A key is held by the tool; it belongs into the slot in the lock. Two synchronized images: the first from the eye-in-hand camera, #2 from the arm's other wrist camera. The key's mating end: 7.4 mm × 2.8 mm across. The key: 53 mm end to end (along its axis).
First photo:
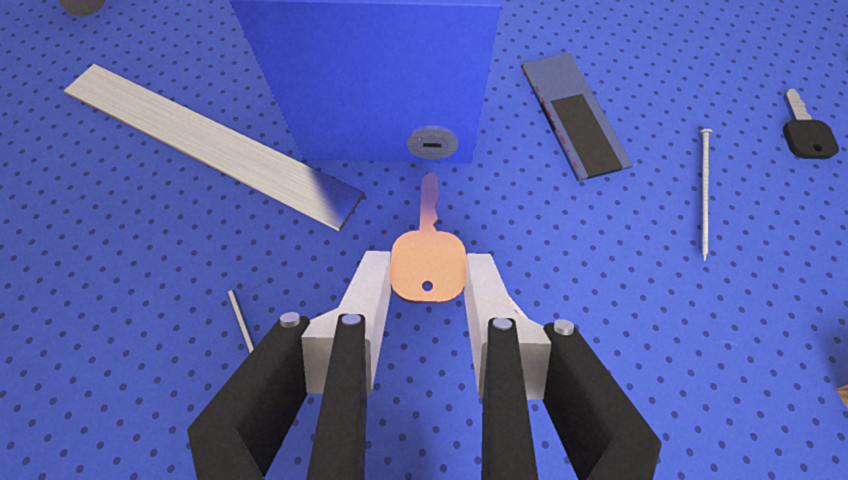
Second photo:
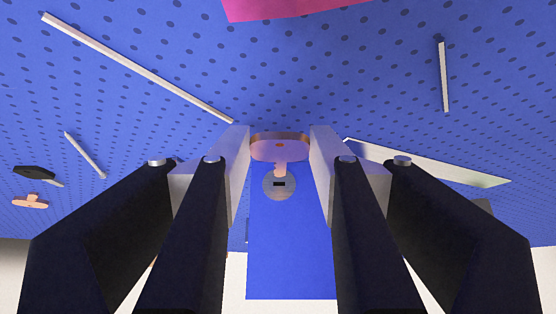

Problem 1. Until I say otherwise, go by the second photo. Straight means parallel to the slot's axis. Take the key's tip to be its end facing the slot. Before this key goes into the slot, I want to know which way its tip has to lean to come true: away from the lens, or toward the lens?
Toward the lens
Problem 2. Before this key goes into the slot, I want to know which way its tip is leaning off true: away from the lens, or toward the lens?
Away from the lens
